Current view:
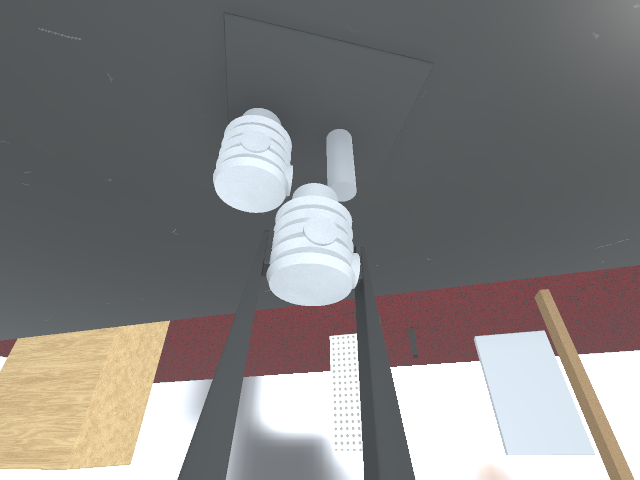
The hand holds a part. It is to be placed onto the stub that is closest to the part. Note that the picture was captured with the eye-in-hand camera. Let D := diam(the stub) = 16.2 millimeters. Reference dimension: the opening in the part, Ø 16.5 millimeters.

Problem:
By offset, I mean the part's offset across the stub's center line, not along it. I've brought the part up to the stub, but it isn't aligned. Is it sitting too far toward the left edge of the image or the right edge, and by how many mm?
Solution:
The left edge, 15 mm
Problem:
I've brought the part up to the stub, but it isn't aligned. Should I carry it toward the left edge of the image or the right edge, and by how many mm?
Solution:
The right edge, 15 mm
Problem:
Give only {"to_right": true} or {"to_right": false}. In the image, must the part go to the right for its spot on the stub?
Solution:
{"to_right": true}
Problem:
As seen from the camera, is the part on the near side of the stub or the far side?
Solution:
near
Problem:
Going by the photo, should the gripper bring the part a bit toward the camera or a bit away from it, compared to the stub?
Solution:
A bit away from the camera, 3 mm.
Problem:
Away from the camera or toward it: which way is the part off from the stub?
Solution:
toward
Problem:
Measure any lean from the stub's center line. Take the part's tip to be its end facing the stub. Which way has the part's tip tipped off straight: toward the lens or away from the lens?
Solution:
Away from the lens, by 6°.
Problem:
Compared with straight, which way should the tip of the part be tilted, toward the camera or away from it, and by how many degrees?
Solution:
Toward the camera, 6°
